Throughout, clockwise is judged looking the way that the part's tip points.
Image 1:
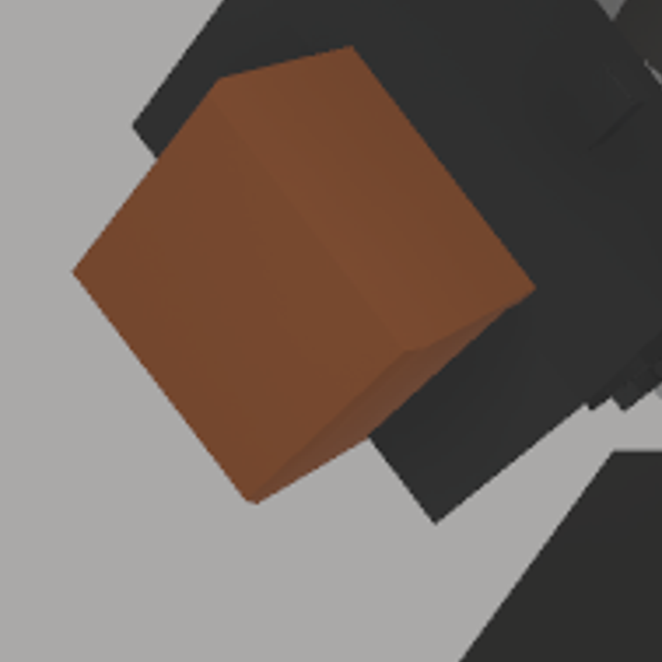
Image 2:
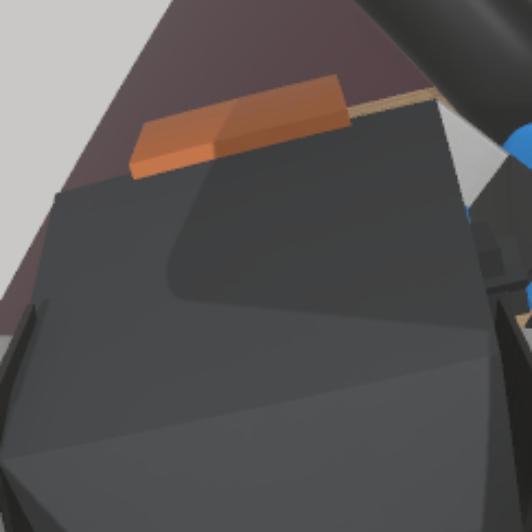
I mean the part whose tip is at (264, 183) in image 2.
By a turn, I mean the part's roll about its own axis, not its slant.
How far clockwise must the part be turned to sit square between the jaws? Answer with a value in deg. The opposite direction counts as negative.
14
